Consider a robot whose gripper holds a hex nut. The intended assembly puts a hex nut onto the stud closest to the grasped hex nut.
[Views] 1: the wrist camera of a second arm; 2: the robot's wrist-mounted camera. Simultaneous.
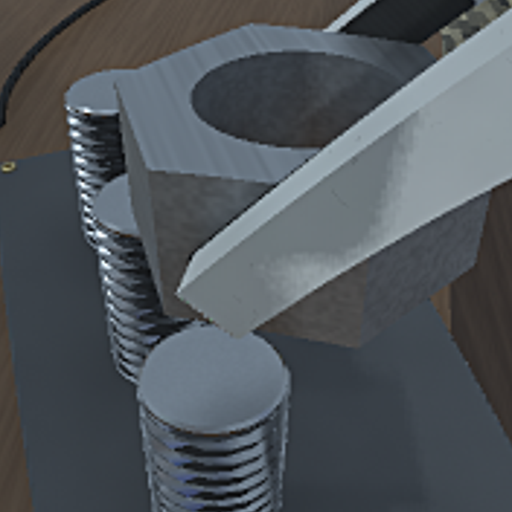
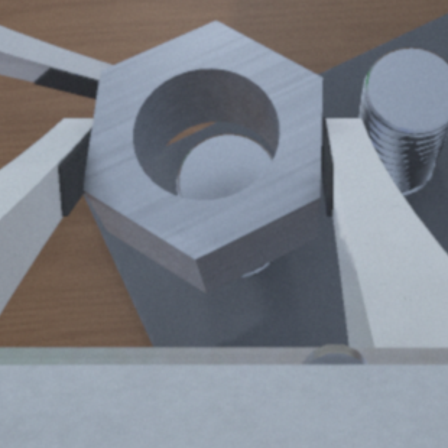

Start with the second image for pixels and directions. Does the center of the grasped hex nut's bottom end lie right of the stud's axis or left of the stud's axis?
Left

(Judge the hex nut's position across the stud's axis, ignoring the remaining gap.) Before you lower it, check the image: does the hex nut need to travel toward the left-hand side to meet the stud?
No

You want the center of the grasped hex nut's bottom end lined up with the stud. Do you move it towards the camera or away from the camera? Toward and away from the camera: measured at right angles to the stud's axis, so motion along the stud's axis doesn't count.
Away

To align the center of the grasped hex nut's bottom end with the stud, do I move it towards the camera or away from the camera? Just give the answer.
Away

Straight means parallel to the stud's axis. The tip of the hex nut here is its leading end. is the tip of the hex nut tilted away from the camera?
no

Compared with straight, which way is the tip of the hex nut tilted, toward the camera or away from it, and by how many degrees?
Toward the camera, 1.7°

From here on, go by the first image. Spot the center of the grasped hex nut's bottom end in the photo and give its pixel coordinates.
[298, 233]

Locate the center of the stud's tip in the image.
[212, 373]

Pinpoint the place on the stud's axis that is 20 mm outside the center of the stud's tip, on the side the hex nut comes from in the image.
[209, 274]

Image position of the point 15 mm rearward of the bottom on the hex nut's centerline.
[301, 134]

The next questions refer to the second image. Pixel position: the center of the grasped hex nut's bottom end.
[216, 179]

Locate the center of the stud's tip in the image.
[227, 178]

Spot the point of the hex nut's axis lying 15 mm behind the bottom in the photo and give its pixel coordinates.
[209, 145]

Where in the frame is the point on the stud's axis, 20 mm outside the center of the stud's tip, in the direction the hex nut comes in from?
[220, 143]

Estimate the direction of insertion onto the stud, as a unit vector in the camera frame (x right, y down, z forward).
[0.00, 0.40, 0.92]

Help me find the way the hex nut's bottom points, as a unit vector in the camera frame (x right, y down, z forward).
[0.00, 0.43, 0.90]

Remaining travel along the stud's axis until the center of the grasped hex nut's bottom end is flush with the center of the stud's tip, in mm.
29.1 mm

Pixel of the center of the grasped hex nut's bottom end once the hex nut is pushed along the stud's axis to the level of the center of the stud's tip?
[227, 227]

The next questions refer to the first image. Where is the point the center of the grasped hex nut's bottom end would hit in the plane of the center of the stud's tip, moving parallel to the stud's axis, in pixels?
[287, 385]

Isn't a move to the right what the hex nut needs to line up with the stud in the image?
No

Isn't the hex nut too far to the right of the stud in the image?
Yes
